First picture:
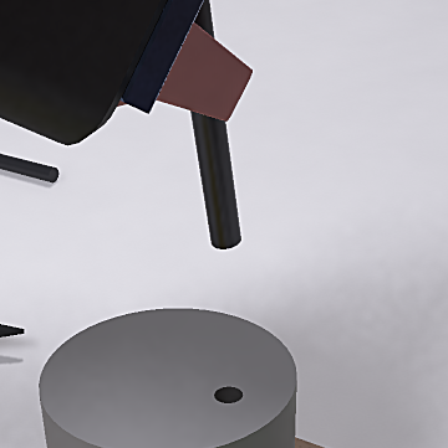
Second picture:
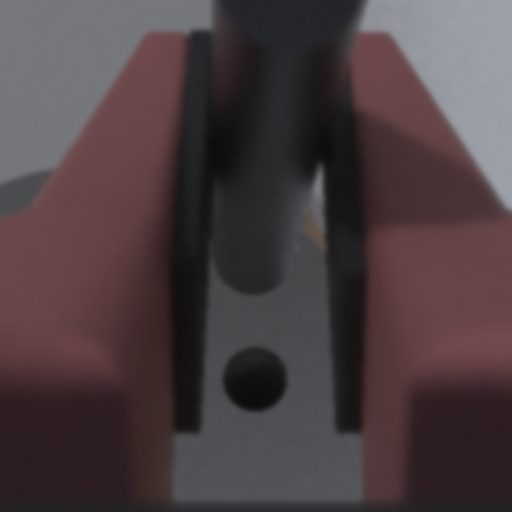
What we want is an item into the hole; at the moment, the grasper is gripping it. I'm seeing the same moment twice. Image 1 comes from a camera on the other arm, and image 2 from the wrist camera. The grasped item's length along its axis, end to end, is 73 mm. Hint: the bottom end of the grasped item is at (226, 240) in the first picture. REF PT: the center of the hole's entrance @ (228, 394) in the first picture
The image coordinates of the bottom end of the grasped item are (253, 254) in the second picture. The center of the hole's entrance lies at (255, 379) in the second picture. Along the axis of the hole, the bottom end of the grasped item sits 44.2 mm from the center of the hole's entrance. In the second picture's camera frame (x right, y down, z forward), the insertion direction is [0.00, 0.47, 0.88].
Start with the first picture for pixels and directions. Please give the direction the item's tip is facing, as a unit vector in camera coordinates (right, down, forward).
[0.21, 0.71, 0.68]
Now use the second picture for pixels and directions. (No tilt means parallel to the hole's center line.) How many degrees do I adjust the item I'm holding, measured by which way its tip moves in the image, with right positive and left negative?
2°
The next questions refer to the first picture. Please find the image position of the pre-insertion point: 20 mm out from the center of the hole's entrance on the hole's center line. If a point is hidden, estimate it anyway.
(227, 328)
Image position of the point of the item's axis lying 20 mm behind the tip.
(215, 164)
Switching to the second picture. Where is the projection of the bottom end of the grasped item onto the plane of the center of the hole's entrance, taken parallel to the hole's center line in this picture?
(256, 379)
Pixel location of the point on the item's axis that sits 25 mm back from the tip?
(261, 196)
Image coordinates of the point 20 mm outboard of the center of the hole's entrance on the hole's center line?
(253, 330)
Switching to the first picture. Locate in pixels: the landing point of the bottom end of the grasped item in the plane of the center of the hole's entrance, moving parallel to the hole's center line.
(228, 395)
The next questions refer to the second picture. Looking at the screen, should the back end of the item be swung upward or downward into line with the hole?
upward
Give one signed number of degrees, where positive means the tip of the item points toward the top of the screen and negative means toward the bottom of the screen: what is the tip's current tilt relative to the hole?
8
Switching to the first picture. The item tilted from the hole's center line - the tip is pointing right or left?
Right
